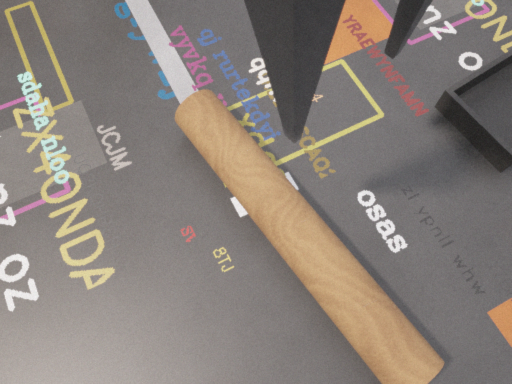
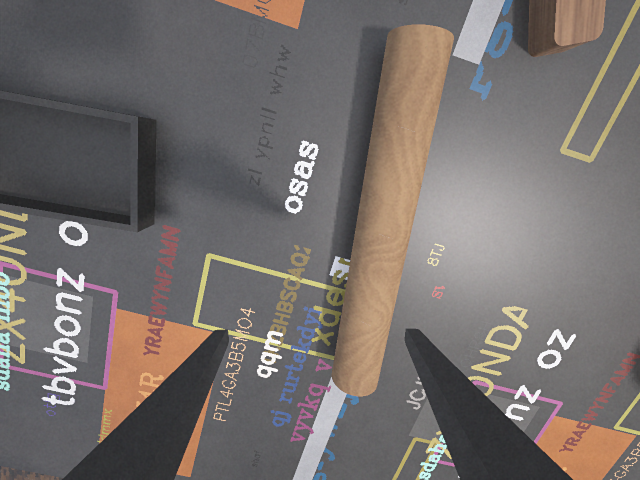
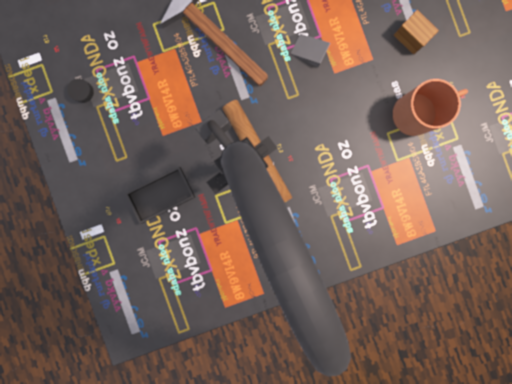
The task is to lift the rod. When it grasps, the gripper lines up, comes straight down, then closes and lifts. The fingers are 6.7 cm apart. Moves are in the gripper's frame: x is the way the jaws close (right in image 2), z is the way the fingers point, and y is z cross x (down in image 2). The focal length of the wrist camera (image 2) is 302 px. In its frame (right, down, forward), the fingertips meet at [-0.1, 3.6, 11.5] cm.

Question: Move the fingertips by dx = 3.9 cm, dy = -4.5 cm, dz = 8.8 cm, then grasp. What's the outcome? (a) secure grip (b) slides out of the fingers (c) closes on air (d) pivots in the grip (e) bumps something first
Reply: a

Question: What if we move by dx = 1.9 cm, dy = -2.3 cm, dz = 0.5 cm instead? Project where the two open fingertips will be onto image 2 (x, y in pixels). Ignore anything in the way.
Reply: [277, 274] and [456, 273]

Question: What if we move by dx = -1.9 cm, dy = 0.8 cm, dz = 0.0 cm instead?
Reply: [181, 352] and [355, 351]

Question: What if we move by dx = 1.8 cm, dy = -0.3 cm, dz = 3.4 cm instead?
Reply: [285, 288] and [423, 287]

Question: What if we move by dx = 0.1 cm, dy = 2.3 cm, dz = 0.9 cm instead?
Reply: [241, 367] and [396, 366]

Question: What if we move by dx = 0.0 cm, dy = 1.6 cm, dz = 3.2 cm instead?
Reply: [249, 325] and [384, 324]

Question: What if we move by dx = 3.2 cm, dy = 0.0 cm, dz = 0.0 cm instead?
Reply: [312, 334] and [487, 333]

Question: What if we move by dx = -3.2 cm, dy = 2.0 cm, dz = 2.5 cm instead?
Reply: [179, 341] and [320, 340]

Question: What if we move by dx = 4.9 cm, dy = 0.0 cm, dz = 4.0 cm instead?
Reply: [347, 287] and [478, 286]
